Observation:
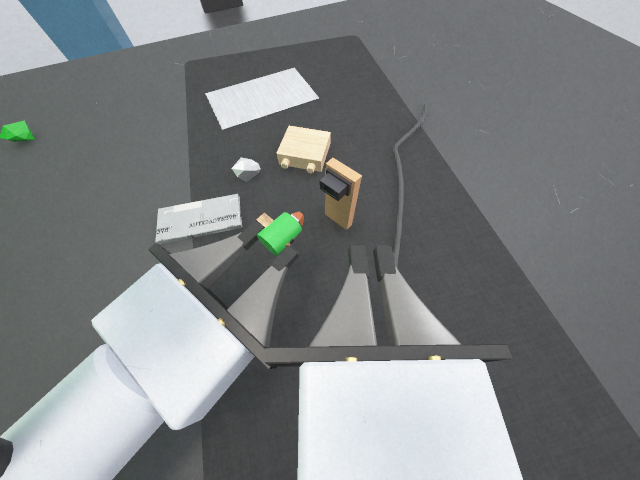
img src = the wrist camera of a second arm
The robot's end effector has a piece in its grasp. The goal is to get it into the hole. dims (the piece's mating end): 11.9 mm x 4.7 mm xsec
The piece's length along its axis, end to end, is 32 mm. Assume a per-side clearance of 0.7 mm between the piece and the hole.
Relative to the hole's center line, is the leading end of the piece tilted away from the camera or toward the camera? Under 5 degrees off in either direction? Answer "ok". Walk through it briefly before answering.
If it were straight, the piece would be seen about 69° from end-on
It's seen about 69° from end-on
Its tail end leans 69 - 69 = 0°
So: ok
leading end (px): [301, 213]
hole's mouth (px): [329, 191]
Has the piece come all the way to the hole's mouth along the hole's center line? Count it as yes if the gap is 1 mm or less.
no
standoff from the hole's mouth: 28.3 mm
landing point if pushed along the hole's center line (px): [327, 189]
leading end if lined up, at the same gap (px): [302, 215]
